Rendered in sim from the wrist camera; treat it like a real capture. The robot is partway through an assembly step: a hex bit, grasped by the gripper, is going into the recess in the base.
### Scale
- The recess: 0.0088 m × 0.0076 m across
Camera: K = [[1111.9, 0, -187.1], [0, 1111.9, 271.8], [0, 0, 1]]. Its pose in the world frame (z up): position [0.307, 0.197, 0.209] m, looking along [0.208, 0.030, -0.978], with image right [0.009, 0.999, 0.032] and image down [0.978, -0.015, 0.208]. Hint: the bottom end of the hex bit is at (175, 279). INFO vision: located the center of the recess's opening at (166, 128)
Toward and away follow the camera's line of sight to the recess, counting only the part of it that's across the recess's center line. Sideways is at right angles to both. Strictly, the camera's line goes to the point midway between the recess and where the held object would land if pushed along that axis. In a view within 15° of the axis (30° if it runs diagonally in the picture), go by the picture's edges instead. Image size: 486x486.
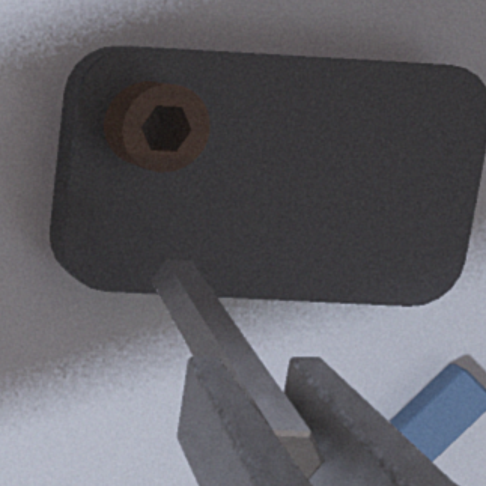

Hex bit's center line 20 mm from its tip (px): (201, 321)
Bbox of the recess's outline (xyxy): [142, 105, 190, 151]
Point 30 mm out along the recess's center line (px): (238, 145)
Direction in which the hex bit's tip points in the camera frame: [0.11, -0.31, 0.94]
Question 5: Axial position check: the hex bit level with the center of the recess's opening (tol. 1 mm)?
No
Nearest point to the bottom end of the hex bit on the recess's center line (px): (174, 130)
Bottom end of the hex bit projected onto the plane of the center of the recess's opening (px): (168, 275)
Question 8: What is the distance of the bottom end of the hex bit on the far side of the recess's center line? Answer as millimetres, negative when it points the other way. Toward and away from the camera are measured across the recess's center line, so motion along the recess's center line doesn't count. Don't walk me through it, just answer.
+12
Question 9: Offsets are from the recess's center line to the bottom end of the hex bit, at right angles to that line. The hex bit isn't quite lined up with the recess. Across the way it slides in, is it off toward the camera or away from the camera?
away
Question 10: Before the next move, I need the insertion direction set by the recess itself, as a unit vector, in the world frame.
[0.00, 0.00, -1.00]
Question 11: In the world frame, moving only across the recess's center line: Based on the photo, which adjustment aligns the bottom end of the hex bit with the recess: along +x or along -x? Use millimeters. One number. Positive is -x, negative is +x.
+25
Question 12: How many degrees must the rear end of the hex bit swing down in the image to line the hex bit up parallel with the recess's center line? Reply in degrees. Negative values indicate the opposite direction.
-9
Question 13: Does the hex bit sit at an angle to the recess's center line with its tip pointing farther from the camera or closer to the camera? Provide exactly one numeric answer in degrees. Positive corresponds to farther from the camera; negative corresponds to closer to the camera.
+5
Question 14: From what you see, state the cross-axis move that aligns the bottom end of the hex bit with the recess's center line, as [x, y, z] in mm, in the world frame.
[-25.4, -1.8, 0.0]
